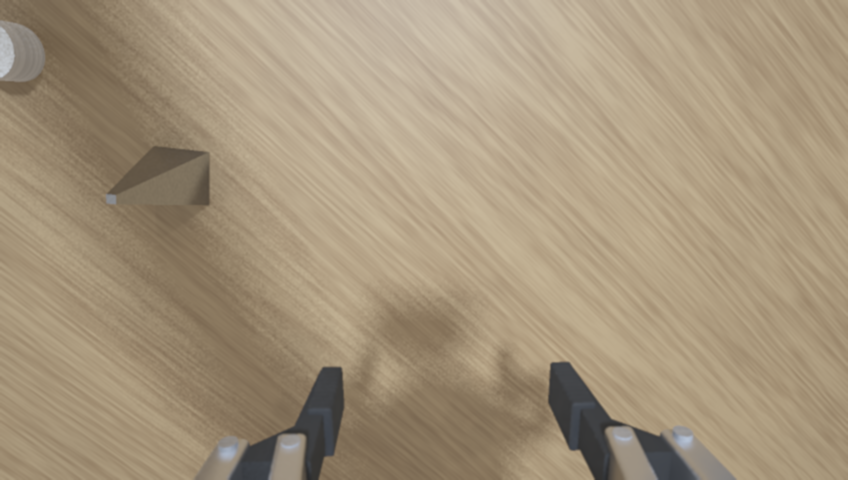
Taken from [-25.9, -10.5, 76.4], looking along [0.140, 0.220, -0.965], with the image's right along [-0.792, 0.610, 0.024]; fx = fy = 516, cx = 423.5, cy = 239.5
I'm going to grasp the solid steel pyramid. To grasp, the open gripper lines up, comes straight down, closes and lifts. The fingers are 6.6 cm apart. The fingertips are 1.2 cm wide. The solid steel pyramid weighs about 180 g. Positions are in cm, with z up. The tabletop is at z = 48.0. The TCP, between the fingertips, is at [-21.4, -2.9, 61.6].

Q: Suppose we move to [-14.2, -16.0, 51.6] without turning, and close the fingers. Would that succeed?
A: Yes
